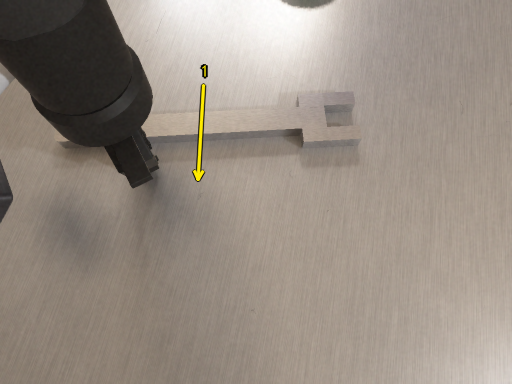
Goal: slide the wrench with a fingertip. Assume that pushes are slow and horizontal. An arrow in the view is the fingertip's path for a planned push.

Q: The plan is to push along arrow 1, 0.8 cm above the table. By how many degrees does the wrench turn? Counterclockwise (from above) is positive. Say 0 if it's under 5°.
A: 31
